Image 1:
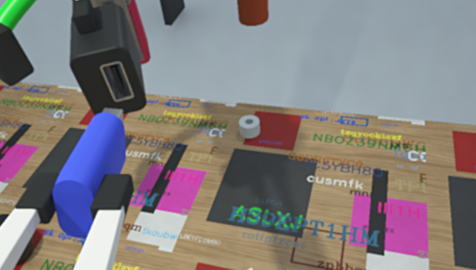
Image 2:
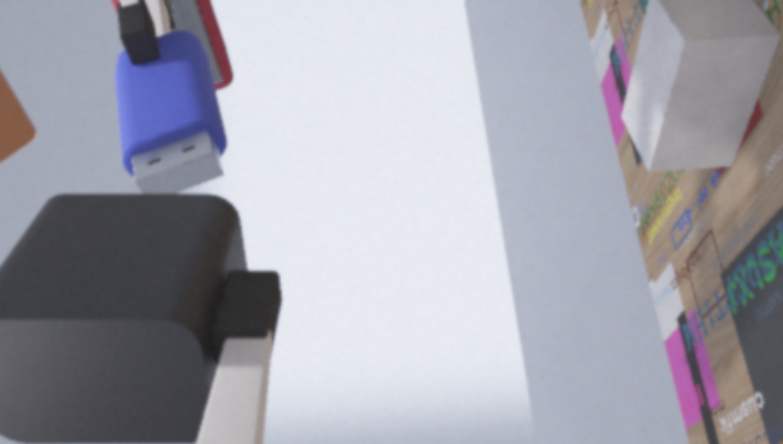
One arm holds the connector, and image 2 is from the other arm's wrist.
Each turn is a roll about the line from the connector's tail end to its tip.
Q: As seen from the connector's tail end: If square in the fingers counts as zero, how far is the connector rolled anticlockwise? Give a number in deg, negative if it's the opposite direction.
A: -5

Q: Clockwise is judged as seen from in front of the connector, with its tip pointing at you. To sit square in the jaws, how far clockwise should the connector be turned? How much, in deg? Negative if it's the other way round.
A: 5

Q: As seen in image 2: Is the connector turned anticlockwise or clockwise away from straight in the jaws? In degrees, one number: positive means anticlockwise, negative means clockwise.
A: 5
